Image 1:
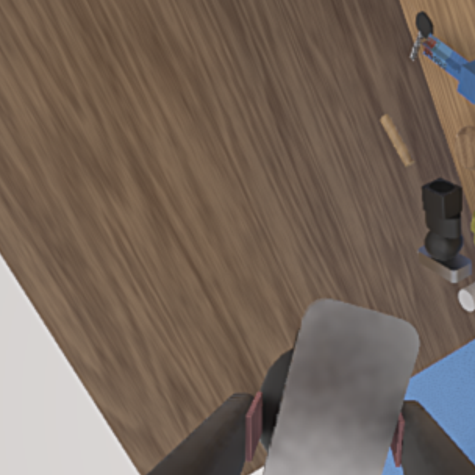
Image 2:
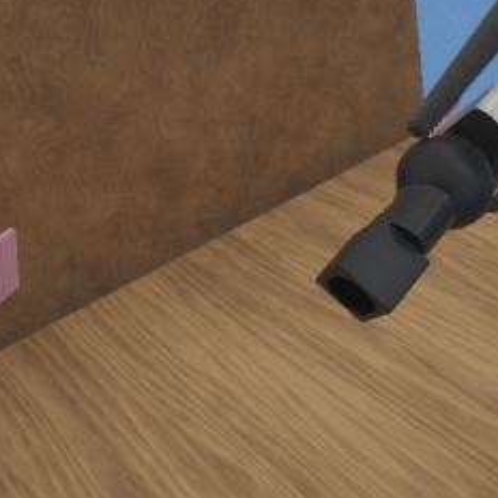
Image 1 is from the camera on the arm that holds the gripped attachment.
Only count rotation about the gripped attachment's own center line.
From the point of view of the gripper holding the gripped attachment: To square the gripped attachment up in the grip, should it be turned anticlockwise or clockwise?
Anticlockwise

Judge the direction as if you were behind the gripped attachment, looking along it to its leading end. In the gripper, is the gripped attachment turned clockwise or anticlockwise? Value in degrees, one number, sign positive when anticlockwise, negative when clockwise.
-13
